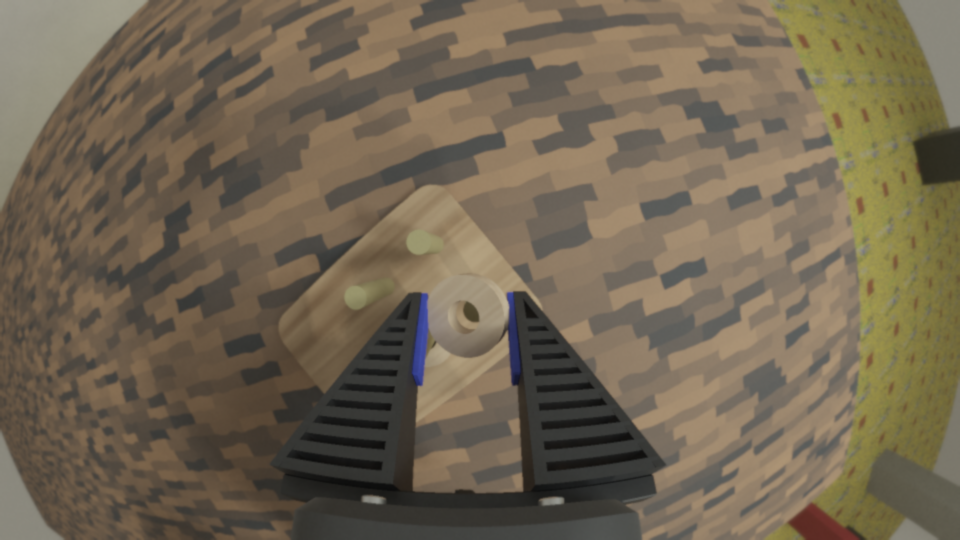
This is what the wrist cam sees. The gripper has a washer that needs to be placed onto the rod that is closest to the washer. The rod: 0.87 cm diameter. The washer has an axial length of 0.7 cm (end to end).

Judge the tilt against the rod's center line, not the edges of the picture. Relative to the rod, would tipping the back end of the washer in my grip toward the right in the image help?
Yes
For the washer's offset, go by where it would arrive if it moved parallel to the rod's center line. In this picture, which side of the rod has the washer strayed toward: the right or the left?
It has strayed toward the left.
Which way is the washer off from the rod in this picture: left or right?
left
